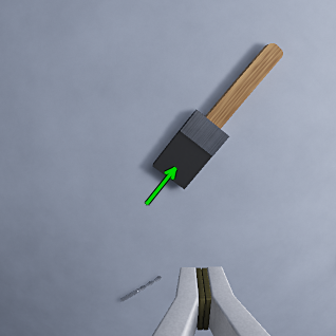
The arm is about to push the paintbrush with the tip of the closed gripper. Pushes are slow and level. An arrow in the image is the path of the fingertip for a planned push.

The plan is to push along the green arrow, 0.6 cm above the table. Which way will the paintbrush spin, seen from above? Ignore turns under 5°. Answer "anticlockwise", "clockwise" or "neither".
neither
